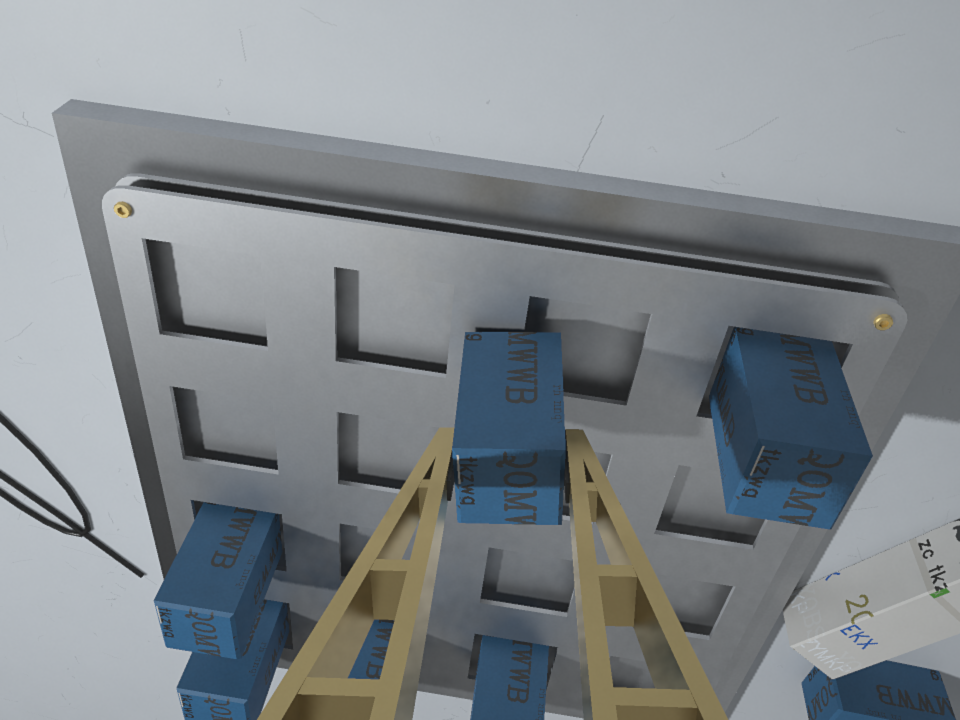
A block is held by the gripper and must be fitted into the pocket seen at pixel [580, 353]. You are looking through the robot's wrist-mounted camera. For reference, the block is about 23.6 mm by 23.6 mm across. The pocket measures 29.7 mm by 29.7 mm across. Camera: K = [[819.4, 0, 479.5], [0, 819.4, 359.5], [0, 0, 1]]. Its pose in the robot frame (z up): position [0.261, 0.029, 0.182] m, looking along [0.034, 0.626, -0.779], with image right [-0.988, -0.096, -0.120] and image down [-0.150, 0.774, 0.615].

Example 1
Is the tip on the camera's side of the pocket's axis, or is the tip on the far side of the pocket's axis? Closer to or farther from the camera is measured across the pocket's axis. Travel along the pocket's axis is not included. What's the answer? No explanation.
far side
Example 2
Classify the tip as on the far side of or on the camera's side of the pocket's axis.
far side
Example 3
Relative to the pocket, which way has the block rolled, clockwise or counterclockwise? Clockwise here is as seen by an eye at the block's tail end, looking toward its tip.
counterclockwise
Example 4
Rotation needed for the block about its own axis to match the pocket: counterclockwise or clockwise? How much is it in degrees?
clockwise, 7°
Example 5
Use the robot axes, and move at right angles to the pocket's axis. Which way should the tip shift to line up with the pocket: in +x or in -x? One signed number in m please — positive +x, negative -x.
-0.0161
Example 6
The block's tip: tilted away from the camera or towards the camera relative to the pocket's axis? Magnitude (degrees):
0°
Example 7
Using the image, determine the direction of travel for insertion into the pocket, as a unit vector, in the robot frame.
[0.00, 0.00, -1.00]
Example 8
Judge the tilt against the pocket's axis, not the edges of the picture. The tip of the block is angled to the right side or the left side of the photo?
It is angled to the left side.
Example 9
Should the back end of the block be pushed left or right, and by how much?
Left, 4°
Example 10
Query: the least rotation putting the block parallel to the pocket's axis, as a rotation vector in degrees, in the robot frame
[0, 4, 0]
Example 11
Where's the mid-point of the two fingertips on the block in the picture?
(510, 437)
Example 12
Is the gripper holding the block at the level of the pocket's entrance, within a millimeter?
yes
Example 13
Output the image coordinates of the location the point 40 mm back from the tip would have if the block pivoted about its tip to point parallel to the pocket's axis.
(497, 480)
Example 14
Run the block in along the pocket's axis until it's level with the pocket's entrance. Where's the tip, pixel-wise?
(513, 364)
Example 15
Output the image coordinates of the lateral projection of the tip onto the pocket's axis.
(580, 355)
